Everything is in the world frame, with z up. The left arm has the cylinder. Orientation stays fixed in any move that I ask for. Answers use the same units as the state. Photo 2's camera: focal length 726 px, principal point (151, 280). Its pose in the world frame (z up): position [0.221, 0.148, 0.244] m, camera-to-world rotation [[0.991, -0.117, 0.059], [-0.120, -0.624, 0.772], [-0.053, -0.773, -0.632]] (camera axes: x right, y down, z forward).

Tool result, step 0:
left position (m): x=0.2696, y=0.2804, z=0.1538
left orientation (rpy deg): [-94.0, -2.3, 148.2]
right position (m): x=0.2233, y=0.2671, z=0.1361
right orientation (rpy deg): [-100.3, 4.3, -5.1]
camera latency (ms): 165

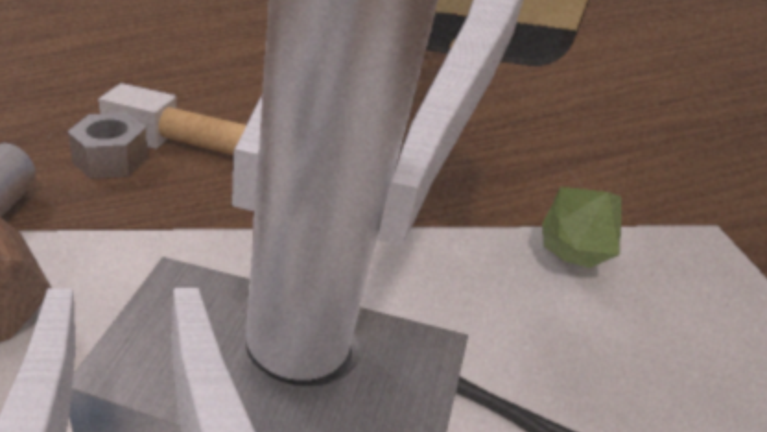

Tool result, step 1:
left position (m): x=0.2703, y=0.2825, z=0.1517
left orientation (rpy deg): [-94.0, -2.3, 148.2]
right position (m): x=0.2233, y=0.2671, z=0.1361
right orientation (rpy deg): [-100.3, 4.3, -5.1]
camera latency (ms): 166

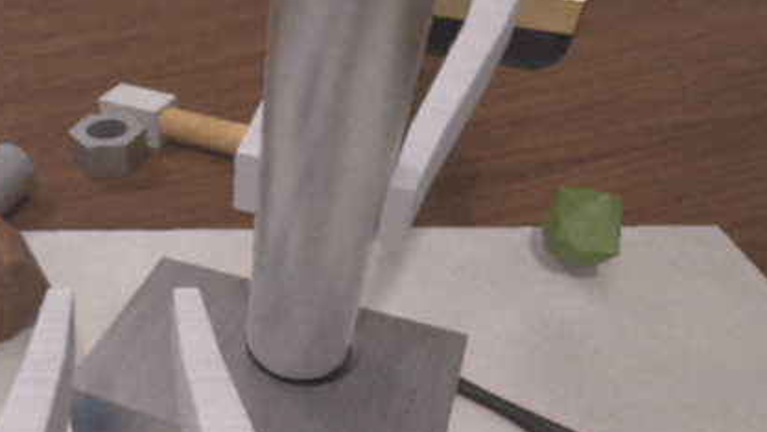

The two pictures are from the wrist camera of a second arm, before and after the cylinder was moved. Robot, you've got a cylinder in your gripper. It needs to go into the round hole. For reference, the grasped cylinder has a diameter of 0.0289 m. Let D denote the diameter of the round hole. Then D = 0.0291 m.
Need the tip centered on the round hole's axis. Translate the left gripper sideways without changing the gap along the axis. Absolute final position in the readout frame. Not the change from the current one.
x=0.2723, y=0.2836, z=0.1517

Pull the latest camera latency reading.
166 ms
